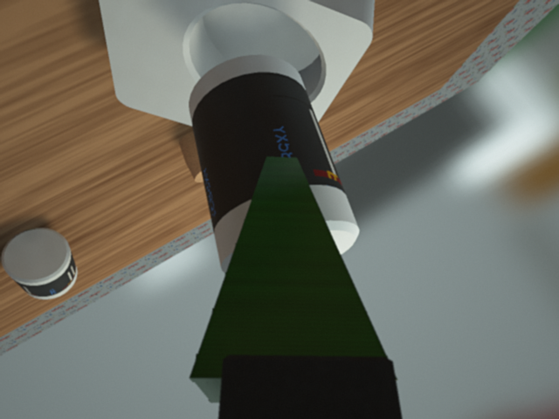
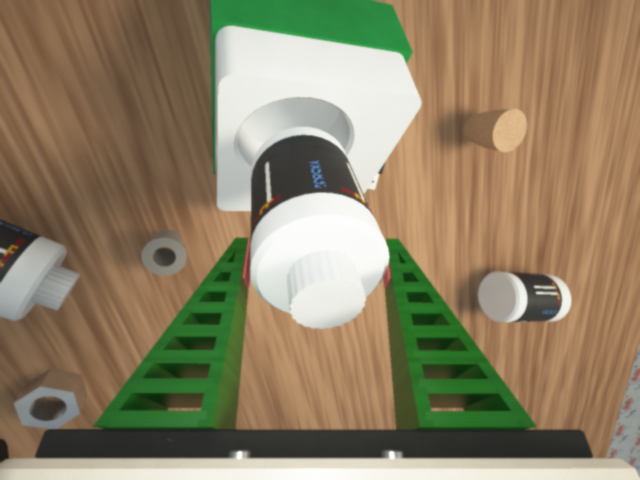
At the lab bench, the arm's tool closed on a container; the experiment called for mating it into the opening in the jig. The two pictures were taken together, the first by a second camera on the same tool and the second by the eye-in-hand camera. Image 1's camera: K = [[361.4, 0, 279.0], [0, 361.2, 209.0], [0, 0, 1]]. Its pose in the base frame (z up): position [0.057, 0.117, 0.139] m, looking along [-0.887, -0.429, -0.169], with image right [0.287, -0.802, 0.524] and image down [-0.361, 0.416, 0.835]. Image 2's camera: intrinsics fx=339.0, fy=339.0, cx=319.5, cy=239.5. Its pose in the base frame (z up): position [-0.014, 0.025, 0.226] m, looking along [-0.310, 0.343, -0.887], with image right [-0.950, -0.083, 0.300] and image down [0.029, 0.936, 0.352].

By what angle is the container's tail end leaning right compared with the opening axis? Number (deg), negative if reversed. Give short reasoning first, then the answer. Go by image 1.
Leading end at [246, 98]
20 mm back along its center line: [258, 140]
If it were straight, that would be at [236, 140]
The difference has a component of 21.4 px right
At about 2.77 px/mm, that's 21.4 / 2.77 = 7.7 mm
Its tail end leans asin(7.7 / 20) = 23° that way, so its leading end points left
Answer: 23
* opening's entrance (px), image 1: [254, 69]
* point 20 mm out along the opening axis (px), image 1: [245, 107]
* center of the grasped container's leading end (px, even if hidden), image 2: [300, 172]
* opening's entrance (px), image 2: [295, 146]
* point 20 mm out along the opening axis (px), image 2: [301, 179]
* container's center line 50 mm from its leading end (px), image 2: [315, 242]
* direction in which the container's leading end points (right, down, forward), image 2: [-0.15, -0.64, 0.75]
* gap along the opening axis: 15.3 mm
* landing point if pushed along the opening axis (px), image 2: [295, 146]
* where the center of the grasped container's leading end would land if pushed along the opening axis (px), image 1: [253, 69]
